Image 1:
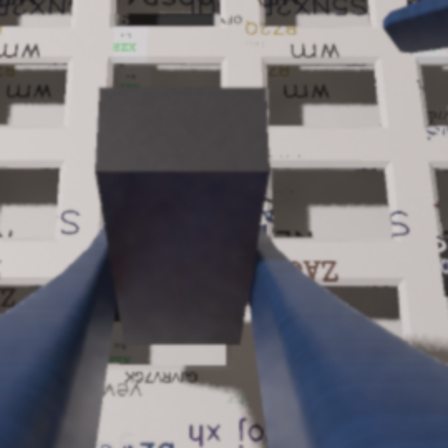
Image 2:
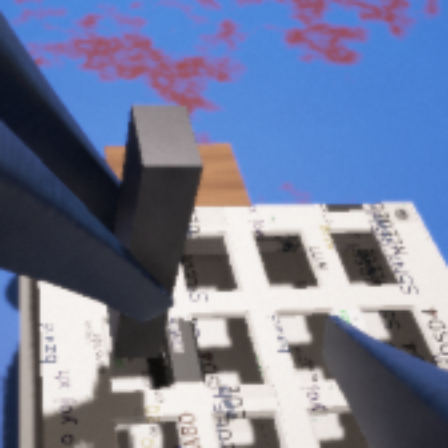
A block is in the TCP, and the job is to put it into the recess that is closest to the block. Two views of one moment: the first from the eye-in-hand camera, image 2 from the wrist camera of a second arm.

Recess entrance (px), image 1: [162, 322]
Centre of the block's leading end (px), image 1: [182, 312]
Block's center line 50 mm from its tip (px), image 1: [182, 152]
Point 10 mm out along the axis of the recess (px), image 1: [160, 304]
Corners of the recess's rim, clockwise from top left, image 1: [102, 283], [224, 283], [225, 363], [98, 363]
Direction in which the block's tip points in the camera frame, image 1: [0.00, 0.49, 0.87]
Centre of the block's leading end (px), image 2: [131, 327]
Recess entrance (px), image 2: [137, 351]
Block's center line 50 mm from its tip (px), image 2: [161, 156]
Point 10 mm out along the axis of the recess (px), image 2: [140, 326]
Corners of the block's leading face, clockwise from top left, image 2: [105, 298], [148, 297], [158, 357], [112, 359]
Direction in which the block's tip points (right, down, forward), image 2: [-0.10, 0.67, 0.73]
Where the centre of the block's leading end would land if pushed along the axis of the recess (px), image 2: [126, 364]
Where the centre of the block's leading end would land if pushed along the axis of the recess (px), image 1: [183, 339]

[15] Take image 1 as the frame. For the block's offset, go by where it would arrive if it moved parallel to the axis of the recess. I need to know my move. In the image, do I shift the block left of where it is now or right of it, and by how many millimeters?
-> Left of it, 3.3 mm

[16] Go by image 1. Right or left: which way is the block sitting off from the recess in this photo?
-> right

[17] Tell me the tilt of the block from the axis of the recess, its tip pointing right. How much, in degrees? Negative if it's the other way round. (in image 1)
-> -0.7

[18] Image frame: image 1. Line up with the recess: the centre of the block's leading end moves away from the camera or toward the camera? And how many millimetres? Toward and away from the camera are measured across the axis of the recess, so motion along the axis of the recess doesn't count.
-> Away, 3.1 mm

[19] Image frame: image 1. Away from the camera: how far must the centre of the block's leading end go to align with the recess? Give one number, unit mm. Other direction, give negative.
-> 3.1

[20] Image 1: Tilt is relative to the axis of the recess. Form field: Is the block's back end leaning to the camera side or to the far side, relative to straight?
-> The back end leans 2.3° to the far side.

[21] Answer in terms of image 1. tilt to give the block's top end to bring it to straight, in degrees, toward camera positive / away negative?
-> +2.3°
